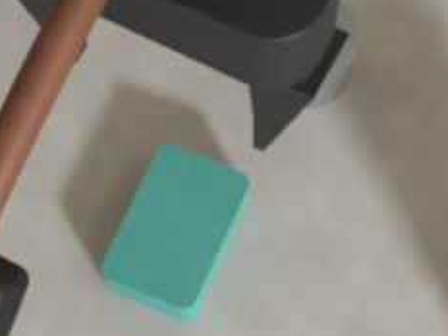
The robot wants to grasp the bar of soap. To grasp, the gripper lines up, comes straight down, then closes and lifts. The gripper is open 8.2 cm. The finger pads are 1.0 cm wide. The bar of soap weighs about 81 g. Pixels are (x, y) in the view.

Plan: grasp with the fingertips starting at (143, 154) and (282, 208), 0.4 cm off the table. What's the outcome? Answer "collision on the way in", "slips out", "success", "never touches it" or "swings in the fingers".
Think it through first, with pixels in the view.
Way in: clear.
The fingers overlap it by 2.0 cm from their tips.
Width at the pads: 5.2 cm
Once gripped, the pads press on it about 5° from head-on.
Weight: about 81 g
Center of mass: (177, 232), 3.8 cm horizontally from the middle of where it's gripped
The pads can hold that.
Answer: success
